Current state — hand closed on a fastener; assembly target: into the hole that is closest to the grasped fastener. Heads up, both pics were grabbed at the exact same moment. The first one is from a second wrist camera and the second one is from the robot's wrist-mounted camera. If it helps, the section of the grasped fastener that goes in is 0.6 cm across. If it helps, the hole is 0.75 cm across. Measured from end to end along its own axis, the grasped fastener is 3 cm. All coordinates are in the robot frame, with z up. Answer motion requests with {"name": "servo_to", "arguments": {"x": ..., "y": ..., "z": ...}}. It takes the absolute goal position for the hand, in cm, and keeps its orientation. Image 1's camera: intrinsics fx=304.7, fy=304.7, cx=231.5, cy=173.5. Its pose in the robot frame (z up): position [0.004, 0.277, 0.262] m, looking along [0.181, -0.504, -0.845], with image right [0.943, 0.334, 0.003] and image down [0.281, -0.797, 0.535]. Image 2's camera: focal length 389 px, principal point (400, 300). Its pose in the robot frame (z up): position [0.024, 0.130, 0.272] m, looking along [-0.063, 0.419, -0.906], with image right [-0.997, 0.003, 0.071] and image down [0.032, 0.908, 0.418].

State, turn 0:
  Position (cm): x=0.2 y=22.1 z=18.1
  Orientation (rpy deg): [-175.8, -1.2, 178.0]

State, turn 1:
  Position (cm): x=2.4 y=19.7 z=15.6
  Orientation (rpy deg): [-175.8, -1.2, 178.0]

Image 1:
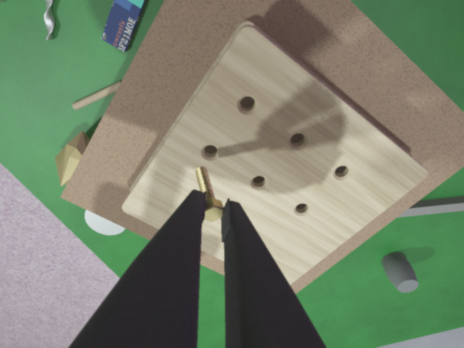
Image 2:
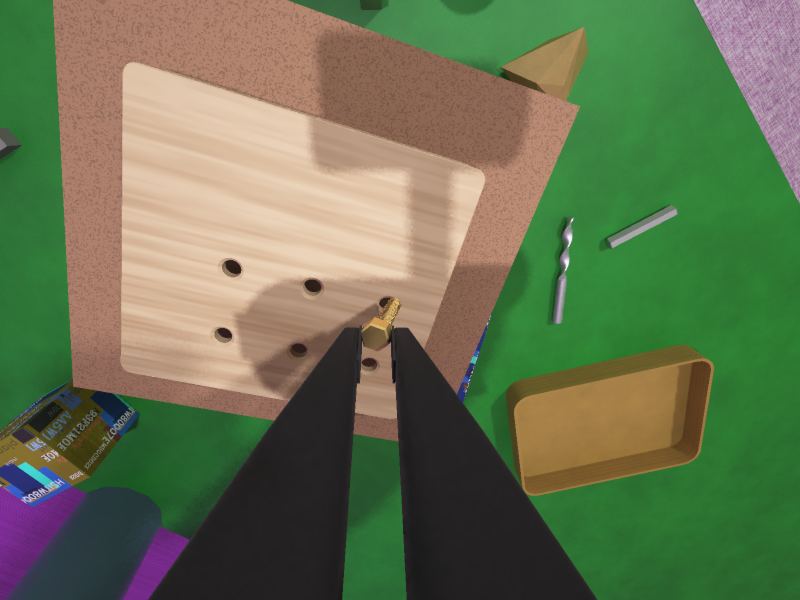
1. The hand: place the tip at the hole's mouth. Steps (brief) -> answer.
Now at x=2.4 y=19.7 z=15.6
Move by x=0.3 y=0.6 z=-1.1
x: 2.4 + 0.3 = 2.7
y: 19.7 + 0.6 = 20.3
z: 15.6 - 1.1 = 14.5
Answer: {"name": "servo_to", "arguments": {"x": 2.7, "y": 20.3, "z": 14.5}}

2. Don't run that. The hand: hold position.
{"name": "servo_to", "arguments": {"x": 2.4, "y": 19.7, "z": 15.6}}

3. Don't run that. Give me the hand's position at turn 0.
x=0.2 y=22.1 z=18.1
